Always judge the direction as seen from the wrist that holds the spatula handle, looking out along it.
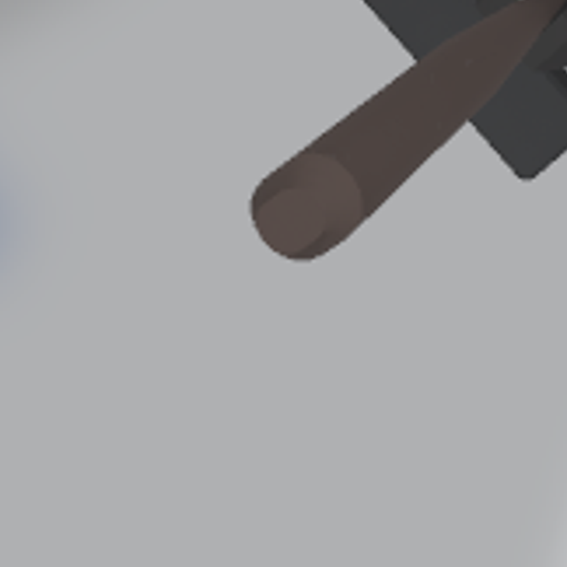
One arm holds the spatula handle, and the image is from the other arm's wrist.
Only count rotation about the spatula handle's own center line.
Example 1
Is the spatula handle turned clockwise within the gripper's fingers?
no
